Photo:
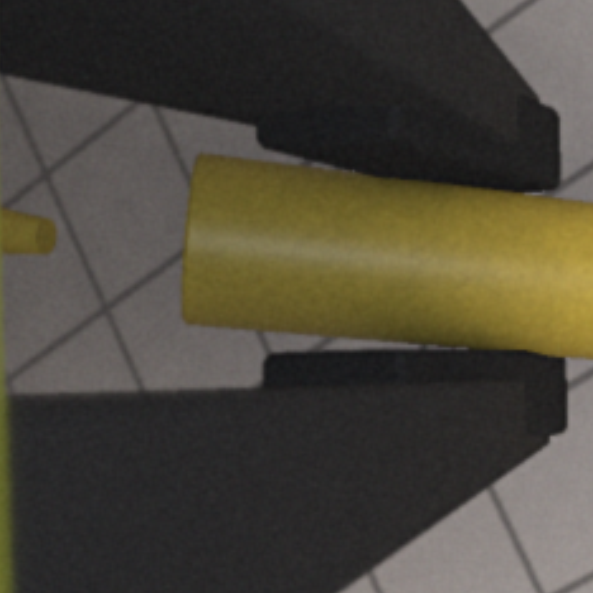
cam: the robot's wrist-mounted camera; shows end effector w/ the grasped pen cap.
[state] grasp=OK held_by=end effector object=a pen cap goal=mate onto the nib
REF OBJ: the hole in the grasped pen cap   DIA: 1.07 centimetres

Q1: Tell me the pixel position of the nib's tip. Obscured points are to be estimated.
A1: [46, 236]

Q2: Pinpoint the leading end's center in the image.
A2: [190, 238]

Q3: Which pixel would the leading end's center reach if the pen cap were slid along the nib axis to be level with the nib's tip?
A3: [79, 224]

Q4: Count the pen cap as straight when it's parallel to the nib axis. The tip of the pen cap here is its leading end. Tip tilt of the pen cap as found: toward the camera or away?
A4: As found, the tip is tilted 21° toward the camera.

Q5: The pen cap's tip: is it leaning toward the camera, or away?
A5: toward

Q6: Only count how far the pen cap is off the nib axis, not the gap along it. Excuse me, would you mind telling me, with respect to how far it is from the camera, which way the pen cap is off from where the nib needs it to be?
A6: Too far from the camera

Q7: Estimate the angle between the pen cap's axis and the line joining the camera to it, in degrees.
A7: 86°

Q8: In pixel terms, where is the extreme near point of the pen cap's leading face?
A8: [184, 236]

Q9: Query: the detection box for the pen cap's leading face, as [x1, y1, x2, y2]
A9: [180, 151, 199, 324]

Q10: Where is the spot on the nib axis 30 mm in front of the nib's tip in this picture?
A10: [429, 284]

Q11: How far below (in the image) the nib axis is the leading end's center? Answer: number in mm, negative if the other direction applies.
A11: -1.2

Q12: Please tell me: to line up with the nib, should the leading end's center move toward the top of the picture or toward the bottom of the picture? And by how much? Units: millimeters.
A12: Down, 1.2 mm

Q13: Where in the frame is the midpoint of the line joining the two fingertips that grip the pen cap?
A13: [507, 273]

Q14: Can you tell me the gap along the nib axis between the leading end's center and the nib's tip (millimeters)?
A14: 9.1 mm

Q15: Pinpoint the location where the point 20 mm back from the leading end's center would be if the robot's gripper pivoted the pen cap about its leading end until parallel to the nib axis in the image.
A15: [435, 268]

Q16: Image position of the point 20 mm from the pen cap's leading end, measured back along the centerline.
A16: [443, 265]

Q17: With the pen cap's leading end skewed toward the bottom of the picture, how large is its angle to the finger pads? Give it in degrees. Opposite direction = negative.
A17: -6
